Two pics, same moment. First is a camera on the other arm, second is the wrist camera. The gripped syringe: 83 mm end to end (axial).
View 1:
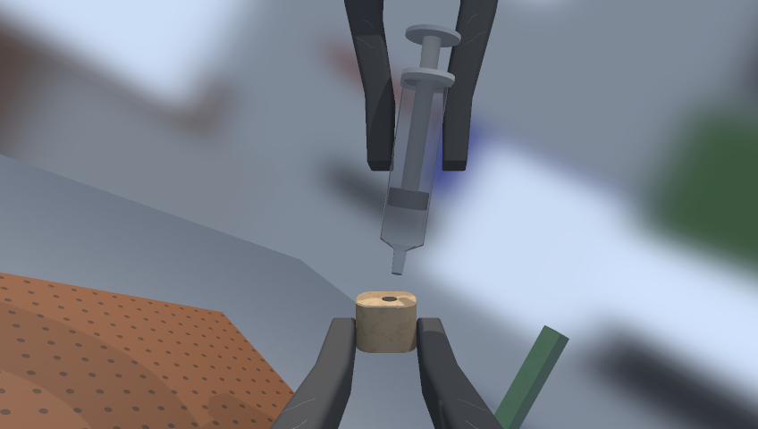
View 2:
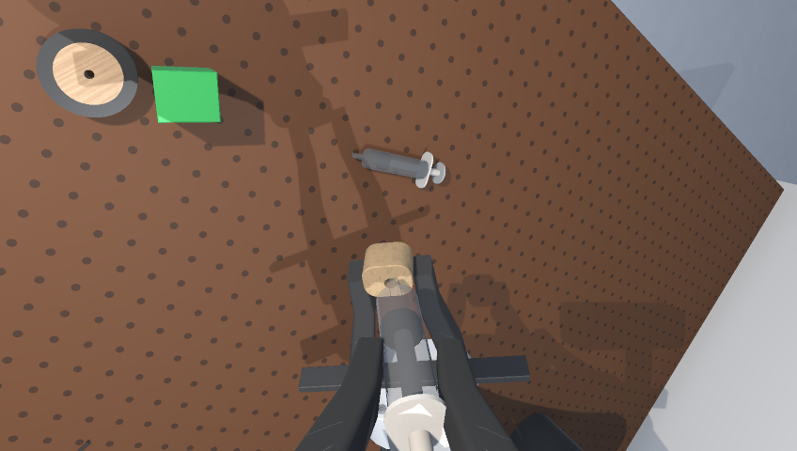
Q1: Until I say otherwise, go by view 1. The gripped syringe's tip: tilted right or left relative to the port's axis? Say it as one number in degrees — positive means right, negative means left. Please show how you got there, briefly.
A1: Tip at (396, 273)
50 mm back along its center line: (418, 132)
If it were straight, that would be at (396, 130)
The difference has a component of 21.7 px right
At about 2.92 px/mm, that's 21.7 / 2.92 = 7.4 mm
Its back end leans asin(7.4 / 50) = 9° that way, so its tip points left
Final answer: -9

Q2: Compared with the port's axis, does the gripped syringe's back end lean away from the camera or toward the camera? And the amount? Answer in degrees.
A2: Away, 2°

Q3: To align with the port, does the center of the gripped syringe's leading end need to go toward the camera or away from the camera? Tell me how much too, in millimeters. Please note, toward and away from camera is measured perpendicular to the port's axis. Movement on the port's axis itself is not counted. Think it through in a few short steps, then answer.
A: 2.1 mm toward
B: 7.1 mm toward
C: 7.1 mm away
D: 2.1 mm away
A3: View 1: tip at (396, 273), port at (389, 299)
View 2: tip at (393, 281), port at (390, 283)
Let g be the gap along the axis, d the offset away from view 1's camera, and s the offset to the right in view 1
s ≈ 2.5 mm
In view 1 it looks 8.8 mm out along the axis: 0.95 g + 0.31 d = 8.8
In view 2 it looks -1.0 mm out along the axis: 0.66 g - 0.74 d - 0.13 s = -1.0
Solving: g = 6.9 mm, d = 7.1 mm
Final answer: B
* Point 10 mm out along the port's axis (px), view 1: (389, 270)
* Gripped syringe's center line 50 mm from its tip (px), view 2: (410, 382)
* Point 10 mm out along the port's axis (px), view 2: (389, 300)
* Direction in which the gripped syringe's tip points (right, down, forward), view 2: [-0.11, -0.52, 0.85]
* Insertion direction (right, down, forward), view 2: [0.03, -0.56, 0.83]
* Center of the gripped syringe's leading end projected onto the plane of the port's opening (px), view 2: (394, 269)
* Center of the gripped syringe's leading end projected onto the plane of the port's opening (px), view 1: (396, 292)

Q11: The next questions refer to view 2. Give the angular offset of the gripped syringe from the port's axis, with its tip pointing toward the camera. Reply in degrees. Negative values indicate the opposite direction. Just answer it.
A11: -3

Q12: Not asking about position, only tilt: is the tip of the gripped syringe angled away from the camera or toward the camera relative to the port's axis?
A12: Away
